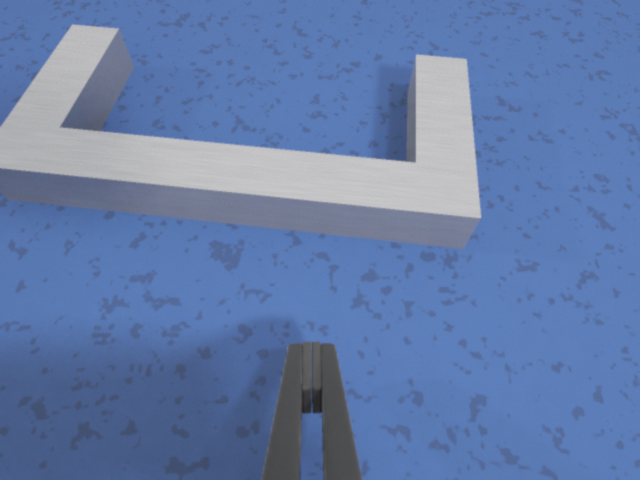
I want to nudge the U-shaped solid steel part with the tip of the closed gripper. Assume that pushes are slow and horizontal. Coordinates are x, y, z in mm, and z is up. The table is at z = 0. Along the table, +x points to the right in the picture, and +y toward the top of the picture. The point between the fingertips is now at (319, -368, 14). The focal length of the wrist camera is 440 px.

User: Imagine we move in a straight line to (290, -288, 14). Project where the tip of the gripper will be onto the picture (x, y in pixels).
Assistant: (237, 140)

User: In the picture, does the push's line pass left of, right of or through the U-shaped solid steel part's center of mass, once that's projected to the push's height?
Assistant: Through it

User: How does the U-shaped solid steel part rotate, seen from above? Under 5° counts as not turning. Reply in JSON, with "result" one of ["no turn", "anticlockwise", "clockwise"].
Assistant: {"result": "no turn"}

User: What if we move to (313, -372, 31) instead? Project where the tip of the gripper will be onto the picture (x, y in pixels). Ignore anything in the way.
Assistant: (286, 347)
